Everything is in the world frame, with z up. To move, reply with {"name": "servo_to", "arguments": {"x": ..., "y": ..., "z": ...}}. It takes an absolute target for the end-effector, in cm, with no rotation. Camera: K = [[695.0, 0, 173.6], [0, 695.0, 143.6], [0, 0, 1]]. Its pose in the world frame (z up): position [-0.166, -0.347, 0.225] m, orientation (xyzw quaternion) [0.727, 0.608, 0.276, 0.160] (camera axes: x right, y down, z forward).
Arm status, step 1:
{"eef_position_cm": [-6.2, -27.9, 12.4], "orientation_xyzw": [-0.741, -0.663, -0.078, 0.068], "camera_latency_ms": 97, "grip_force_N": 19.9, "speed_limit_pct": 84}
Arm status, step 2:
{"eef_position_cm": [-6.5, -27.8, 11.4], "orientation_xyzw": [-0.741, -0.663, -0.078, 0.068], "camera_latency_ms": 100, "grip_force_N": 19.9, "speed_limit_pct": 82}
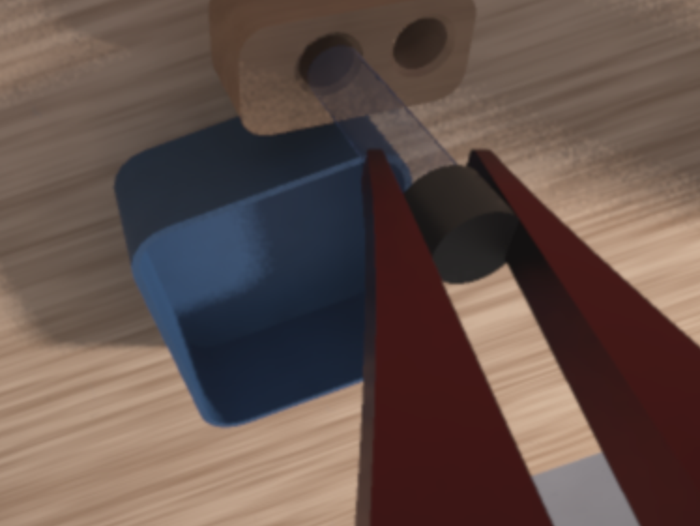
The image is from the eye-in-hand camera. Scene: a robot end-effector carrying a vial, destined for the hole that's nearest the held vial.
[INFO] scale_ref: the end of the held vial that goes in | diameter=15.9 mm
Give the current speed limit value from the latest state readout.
82%

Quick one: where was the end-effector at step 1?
[-6.2, -27.9, 12.4]

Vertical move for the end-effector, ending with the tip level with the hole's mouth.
{"name": "servo_to", "arguments": {"x": -6.5, "y": -27.8, "z": 11.1}}

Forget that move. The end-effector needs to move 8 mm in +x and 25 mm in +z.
{"name": "servo_to", "arguments": {"x": -5.7, "y": -27.8, "z": 13.9}}
